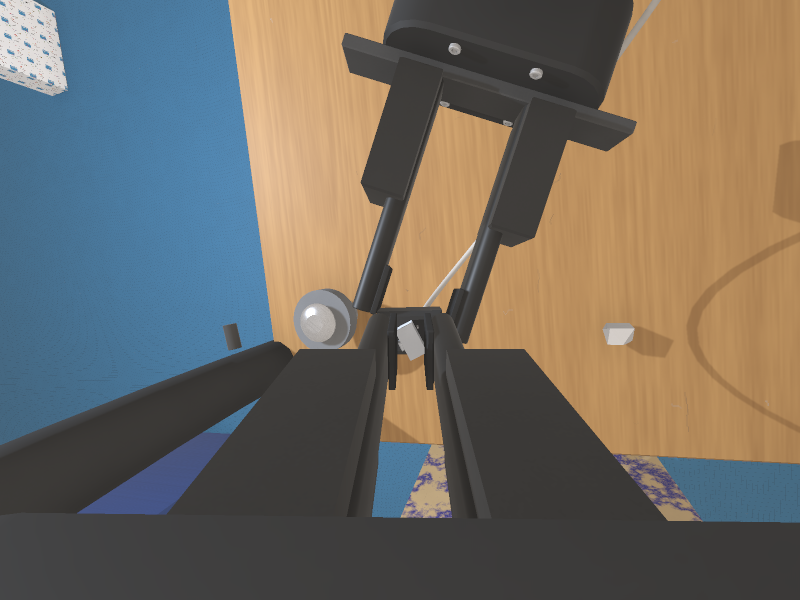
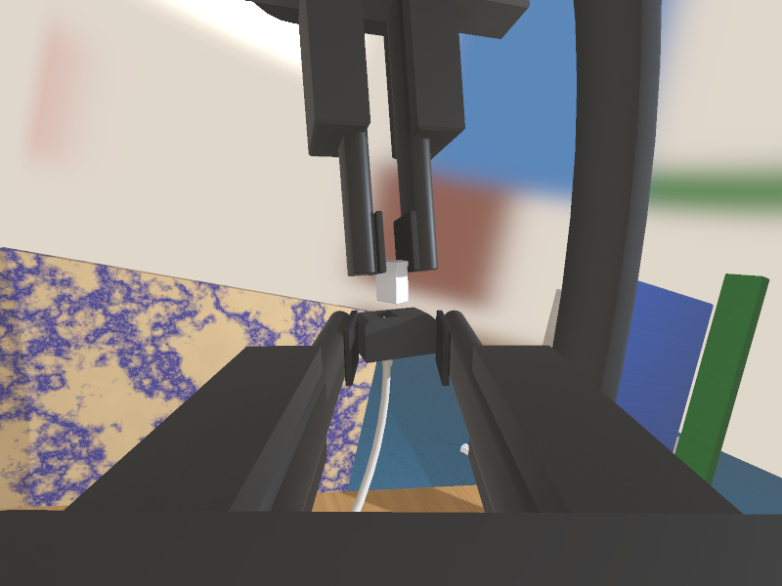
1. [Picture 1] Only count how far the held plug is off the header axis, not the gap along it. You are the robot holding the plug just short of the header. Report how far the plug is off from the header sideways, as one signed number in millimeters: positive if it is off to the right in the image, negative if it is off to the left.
-3.1 mm
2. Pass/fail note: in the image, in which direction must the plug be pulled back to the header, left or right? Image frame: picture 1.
Right
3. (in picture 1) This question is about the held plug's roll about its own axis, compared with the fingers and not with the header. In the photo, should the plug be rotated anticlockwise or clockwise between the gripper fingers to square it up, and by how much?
It should be rotated 28° clockwise between the fingers.
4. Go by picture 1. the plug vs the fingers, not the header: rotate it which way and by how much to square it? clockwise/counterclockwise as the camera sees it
clockwise, 28°
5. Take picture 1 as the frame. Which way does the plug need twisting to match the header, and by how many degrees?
Clockwise, 27°
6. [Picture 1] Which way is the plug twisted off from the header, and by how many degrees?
Counterclockwise, 27°
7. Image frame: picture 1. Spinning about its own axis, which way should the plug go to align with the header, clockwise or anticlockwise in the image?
It should go clockwise.
